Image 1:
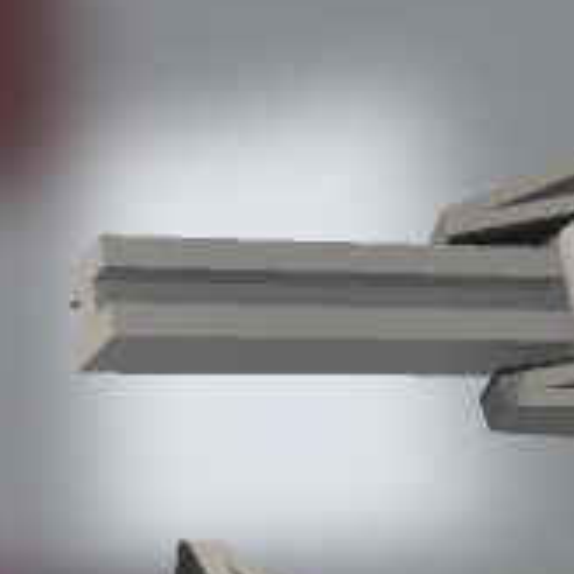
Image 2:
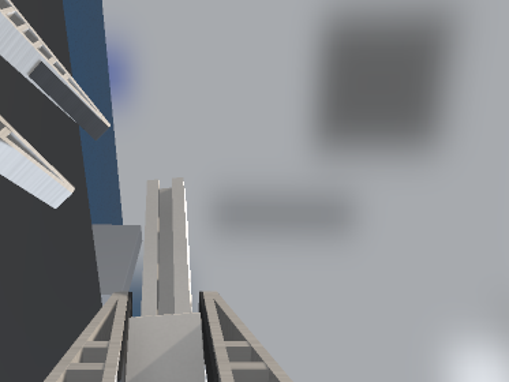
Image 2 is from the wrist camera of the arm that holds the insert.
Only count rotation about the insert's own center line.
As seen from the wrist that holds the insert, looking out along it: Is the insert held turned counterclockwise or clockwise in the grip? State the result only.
Counterclockwise
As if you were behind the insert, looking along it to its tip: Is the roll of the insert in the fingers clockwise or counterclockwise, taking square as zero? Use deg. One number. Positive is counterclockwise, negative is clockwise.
+7
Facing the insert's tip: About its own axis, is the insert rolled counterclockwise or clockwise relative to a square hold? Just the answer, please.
Clockwise
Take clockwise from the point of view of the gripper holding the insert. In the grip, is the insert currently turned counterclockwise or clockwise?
Counterclockwise
